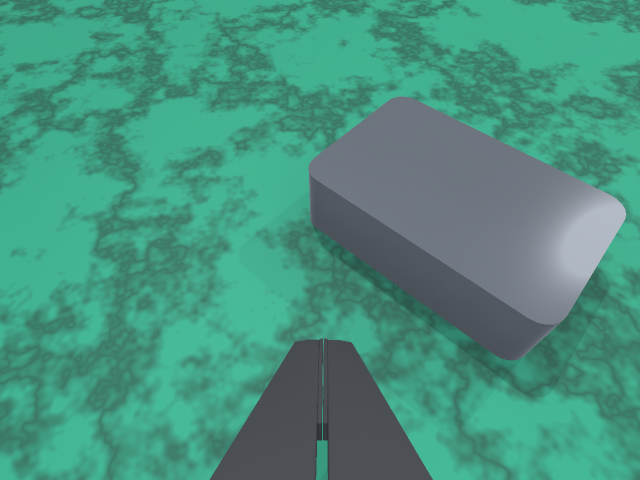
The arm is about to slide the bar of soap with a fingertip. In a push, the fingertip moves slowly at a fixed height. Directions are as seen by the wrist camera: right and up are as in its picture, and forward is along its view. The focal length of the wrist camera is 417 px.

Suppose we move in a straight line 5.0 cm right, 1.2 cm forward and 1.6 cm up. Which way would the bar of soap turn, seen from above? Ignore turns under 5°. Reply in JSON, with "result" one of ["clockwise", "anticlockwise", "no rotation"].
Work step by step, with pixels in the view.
The push goes from [323, 345] to [497, 279].
In the view, it goes mostly right.
The center of mass is at [450, 212]. Projected to the push's height, it's at [452, 207].
The push's line passes below the center of mass.
Pushing right, below the center of mass, turns it counterclockwise.
Answer: {"result": "anticlockwise"}
